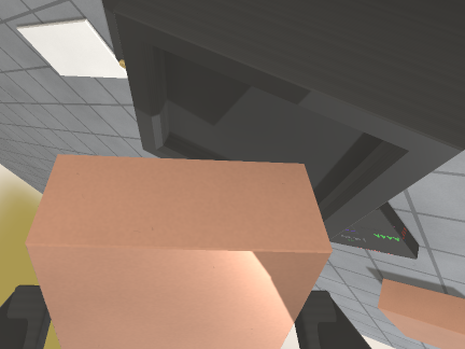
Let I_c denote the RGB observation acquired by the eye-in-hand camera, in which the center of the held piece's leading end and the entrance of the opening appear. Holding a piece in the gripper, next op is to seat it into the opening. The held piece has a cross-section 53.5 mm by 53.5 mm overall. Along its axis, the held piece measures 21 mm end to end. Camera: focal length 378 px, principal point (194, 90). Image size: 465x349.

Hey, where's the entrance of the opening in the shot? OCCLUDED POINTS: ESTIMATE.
(244, 150)
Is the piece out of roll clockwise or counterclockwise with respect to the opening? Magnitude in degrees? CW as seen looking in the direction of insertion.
2 degrees counterclockwise
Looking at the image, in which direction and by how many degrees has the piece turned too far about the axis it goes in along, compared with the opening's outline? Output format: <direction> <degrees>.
counterclockwise 2
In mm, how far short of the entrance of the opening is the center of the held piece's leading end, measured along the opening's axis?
28.5 mm
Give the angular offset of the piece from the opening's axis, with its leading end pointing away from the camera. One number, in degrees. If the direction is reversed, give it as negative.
+24
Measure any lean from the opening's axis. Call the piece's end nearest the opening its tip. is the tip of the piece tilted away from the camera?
yes
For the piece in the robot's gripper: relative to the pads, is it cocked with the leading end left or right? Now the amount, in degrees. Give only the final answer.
0 degrees
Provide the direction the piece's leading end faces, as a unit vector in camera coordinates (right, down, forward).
[-0.02, -0.60, 0.80]
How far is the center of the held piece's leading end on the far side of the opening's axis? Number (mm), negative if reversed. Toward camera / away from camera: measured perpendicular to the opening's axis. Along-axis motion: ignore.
+1.0
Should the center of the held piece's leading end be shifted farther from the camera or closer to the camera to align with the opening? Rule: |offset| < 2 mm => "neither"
neither
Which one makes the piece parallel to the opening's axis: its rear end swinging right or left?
Left
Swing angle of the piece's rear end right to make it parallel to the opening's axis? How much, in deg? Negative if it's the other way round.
-23
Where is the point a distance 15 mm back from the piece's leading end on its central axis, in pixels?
(176, 288)
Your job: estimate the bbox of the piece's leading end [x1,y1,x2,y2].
[58, 153, 303, 282]
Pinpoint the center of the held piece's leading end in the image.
(177, 229)
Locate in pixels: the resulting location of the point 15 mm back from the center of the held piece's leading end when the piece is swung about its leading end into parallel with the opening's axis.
(148, 287)
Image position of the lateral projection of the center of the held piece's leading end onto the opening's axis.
(202, 242)
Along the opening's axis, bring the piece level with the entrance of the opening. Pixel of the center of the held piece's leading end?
(222, 140)
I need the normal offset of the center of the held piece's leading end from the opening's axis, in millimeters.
7.1
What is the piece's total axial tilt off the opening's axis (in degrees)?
33
